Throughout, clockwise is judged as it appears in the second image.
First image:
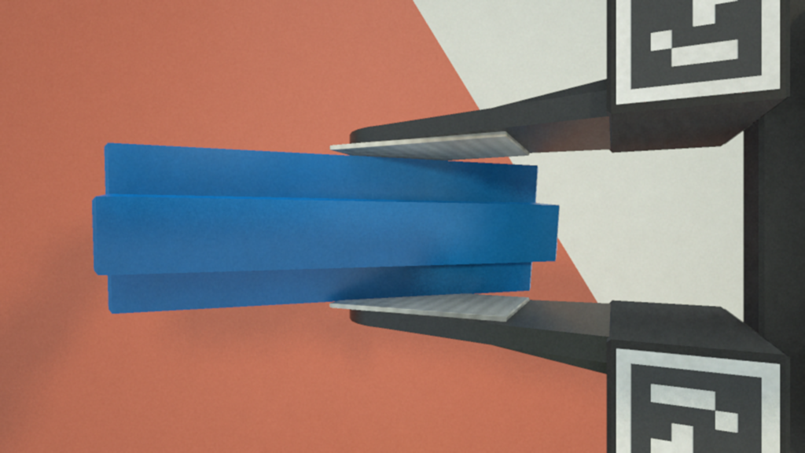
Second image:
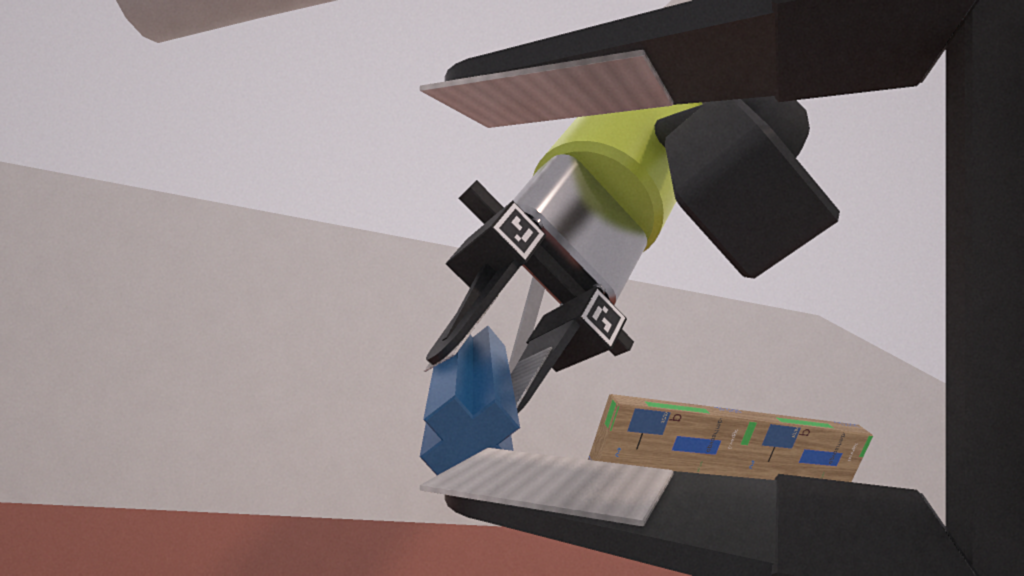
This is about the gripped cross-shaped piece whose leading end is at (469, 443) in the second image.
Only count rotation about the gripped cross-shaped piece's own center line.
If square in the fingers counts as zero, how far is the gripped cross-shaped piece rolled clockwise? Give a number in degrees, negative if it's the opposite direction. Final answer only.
6
